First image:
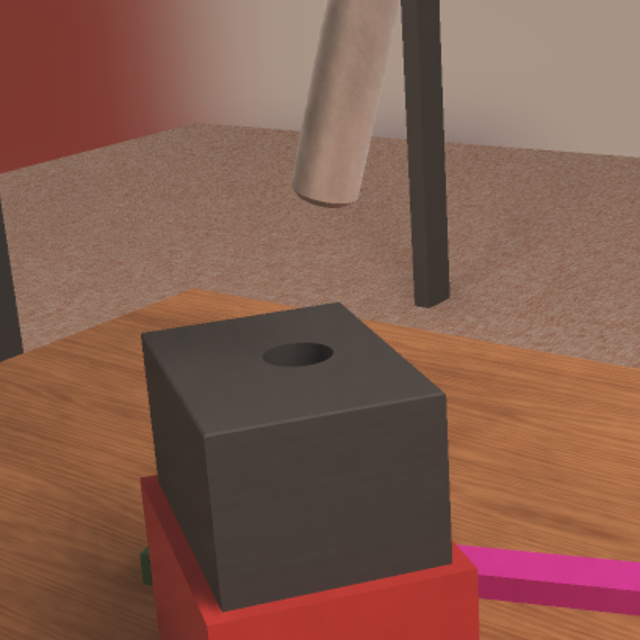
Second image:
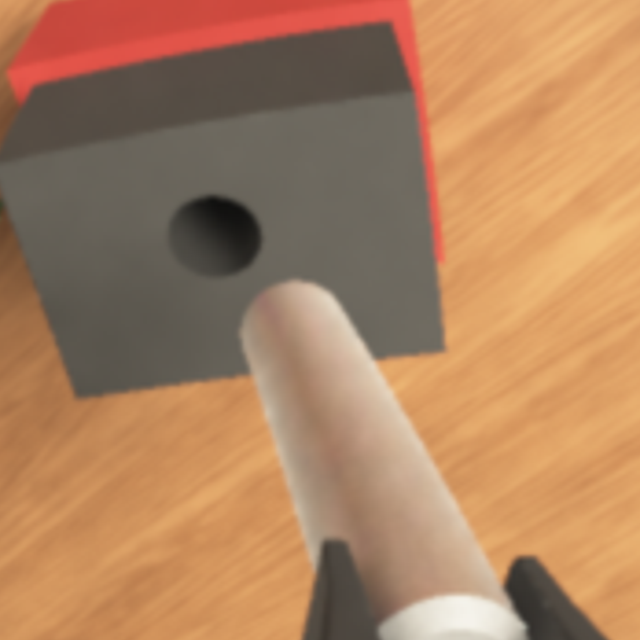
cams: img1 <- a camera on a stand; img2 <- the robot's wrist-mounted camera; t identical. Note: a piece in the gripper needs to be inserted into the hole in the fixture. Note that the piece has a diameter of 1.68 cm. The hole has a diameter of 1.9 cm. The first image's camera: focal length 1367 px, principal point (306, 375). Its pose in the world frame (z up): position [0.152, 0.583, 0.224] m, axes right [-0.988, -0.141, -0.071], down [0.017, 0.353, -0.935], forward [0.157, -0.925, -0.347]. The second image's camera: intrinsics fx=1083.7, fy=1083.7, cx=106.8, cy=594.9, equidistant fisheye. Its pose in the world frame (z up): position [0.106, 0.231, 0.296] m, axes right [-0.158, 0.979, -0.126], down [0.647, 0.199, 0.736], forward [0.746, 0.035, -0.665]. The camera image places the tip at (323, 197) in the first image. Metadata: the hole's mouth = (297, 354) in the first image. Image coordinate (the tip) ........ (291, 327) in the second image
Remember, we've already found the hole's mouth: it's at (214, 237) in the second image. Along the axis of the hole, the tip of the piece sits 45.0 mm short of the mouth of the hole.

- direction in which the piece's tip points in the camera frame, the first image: [-0.18, 0.87, 0.45]
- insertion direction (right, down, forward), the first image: [0.07, 0.94, 0.35]
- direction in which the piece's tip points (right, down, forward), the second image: [0.00, -0.55, 0.83]
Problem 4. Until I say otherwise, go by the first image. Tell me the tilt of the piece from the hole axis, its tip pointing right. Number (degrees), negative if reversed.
-14.5
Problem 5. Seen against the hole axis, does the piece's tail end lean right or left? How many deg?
right, 14.5 degrees
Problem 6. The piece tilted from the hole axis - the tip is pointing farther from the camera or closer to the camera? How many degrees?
farther, 7.2 degrees
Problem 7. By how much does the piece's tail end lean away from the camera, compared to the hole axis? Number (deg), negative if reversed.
-7.2
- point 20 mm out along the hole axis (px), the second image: (209, 288)
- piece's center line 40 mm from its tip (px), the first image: (355, 36)
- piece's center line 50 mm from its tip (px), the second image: (354, 466)
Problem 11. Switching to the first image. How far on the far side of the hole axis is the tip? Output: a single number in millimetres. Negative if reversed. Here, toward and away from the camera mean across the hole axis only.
-14.1
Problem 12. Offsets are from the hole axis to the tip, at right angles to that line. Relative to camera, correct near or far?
Far
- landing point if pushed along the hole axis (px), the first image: (334, 370)
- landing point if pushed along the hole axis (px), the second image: (289, 202)
